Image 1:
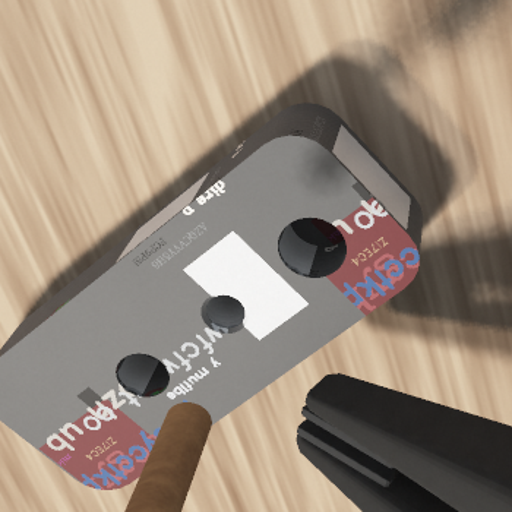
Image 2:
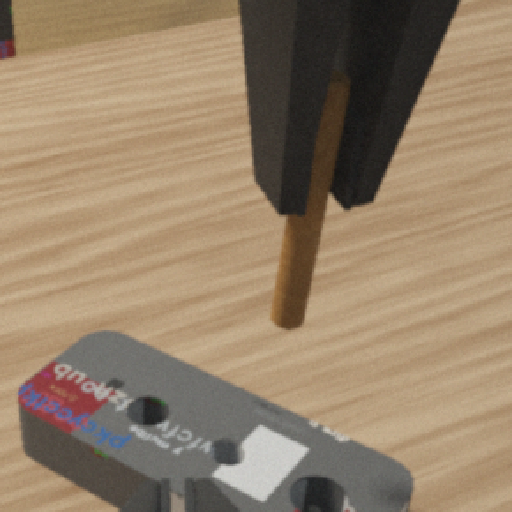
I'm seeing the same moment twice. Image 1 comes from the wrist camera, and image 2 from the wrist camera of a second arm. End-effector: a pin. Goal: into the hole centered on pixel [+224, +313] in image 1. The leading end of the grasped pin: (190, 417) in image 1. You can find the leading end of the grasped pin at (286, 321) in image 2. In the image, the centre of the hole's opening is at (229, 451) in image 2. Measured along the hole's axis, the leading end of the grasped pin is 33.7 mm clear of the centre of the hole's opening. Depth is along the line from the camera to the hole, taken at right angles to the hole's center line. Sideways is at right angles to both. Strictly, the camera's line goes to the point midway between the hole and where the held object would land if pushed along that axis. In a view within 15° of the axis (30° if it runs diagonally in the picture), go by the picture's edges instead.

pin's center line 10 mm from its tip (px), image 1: (169, 471)
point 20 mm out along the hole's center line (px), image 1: (191, 391)
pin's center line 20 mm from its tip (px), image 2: (304, 221)
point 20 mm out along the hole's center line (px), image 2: (236, 373)
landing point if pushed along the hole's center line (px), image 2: (268, 461)
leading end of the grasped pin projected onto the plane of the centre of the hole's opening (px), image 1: (247, 280)
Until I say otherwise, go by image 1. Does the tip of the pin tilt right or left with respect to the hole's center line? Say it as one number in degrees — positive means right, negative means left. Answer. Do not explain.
-1
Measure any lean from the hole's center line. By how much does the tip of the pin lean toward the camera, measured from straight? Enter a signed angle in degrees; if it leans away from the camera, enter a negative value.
-2°
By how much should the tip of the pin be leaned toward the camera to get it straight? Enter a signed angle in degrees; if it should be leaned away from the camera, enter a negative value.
2°
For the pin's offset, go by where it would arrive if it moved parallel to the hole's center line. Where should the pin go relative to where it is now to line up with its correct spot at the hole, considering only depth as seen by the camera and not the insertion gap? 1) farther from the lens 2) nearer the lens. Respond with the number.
1
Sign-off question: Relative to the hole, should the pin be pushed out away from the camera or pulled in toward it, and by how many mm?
Out away from the camera, 8 mm
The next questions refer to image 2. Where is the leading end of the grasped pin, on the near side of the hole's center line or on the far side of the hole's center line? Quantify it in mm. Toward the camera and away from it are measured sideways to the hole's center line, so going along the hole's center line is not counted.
1 mm to the near side
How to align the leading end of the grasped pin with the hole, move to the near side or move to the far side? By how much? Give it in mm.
1 mm to the far side
